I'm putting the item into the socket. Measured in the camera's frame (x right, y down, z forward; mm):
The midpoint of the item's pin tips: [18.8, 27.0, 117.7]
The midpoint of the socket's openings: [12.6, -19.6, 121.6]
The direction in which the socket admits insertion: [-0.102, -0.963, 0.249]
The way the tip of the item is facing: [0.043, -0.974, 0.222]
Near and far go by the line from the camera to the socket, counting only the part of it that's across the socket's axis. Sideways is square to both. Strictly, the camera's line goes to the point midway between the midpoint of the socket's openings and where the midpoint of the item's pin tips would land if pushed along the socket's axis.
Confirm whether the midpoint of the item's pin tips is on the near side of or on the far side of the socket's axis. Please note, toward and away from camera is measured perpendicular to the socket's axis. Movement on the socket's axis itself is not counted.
Far side

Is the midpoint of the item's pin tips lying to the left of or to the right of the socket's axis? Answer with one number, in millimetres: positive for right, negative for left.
0.3

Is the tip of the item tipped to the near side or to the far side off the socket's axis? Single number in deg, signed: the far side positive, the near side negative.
0

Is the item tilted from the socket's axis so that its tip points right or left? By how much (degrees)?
Right, 8°
